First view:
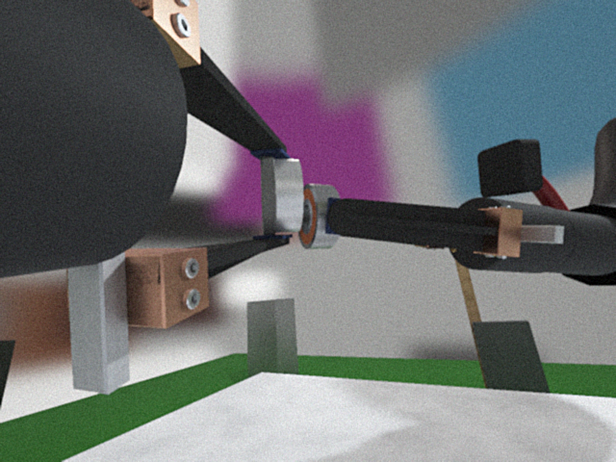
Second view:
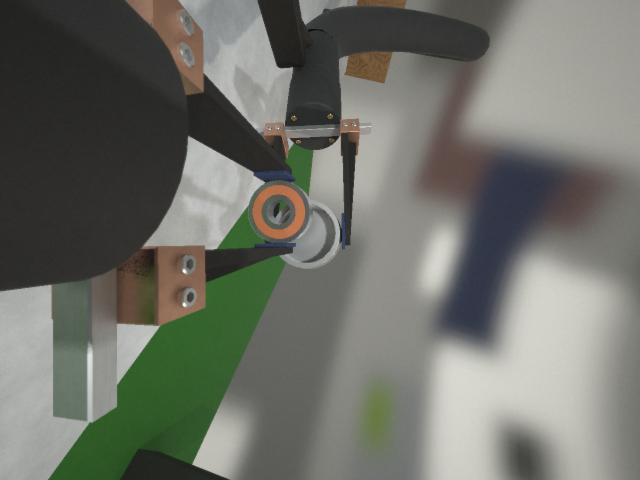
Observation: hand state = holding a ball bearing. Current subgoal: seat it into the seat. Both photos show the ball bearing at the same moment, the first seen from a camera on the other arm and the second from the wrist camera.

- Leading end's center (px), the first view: (306,216)
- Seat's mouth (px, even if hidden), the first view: (297,196)
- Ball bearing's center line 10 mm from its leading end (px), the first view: (320,217)
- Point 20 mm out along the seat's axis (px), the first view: (325,196)
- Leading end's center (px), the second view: (284,212)
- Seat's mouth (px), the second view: (305,233)
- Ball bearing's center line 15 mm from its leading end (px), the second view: (278,212)
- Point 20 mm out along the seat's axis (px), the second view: (301,230)
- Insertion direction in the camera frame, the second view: [0.08, 0.06, 1.00]
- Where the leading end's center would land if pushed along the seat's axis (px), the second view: (285,213)
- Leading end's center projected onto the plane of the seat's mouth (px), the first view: (301,216)
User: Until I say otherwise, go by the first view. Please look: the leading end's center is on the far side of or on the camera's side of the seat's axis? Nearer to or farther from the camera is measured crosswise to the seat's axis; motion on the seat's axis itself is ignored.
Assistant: Camera's side
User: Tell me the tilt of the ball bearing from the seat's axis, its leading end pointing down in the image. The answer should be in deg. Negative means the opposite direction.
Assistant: -2.5
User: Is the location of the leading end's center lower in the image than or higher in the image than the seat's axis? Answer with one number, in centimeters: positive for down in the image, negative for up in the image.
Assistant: 1.34
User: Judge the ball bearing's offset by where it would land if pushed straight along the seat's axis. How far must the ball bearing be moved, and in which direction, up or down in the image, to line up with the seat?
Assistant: 13.4 mm up
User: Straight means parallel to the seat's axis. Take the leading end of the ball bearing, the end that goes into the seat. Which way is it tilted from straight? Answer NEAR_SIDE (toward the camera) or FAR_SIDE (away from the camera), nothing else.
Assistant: NEAR_SIDE
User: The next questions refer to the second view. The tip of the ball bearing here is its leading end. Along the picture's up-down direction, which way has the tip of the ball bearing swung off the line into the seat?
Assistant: Upward
